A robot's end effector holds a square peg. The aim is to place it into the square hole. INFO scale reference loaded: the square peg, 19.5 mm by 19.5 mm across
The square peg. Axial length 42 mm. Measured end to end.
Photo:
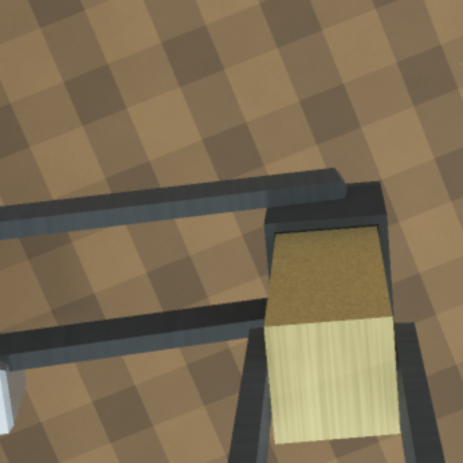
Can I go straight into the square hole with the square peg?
Yes. It's lined up and straight, so guide it straight in.
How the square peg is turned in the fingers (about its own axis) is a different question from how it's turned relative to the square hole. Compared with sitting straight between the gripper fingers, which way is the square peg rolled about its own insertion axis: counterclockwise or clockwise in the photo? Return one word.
counterclockwise
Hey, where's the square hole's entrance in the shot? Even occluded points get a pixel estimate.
(330,277)
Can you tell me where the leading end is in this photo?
(330,277)
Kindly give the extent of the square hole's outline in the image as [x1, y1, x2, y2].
[274, 224, 385, 329]
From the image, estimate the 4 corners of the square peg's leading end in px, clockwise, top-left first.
(275,234), (376,226), (383,320), (284,328)
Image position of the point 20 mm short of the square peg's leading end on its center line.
(331,321)
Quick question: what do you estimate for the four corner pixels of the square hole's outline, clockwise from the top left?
(274,232), (378,224), (385,321), (282,329)
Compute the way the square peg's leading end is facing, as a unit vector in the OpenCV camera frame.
[-0.04, -0.20, 0.98]
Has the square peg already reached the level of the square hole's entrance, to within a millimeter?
Yes
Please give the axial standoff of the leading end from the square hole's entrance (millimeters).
0.2
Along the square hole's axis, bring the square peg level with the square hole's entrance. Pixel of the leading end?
(330,277)
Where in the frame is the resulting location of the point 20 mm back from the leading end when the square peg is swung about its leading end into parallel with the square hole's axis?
(331,321)
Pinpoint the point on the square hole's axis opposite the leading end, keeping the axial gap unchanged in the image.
(330,277)
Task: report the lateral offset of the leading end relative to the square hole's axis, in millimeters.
0.0
